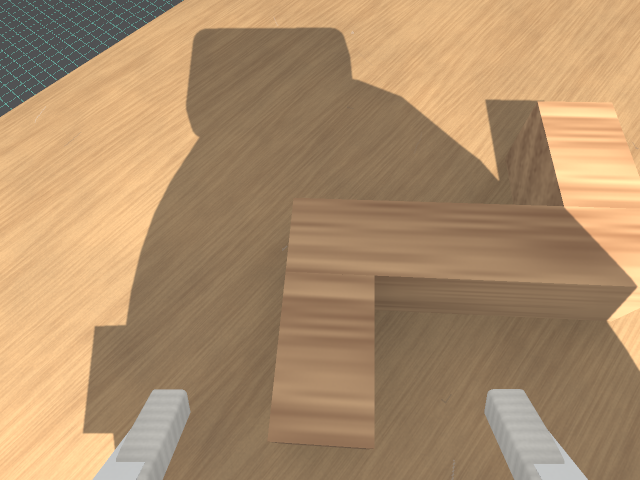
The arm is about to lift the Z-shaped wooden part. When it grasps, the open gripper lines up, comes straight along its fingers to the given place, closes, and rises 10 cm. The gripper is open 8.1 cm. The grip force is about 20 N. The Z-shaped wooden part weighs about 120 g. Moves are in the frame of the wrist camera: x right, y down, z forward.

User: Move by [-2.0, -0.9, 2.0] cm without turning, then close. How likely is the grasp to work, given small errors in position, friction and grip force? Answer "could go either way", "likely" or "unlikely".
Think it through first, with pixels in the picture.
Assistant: Open fingertips: [148, 349] and [398, 348]
Their height above the table: 1.9 cm
Way in: clear.
The fingers overlap it by 2.7 cm from their tips.
Width at the pads: 3.1 cm
Once gripped, the pads press on it head-on.
Weight: about 120 g
Center of mass: [458, 261]
The pads can hold that.
Answer: likely
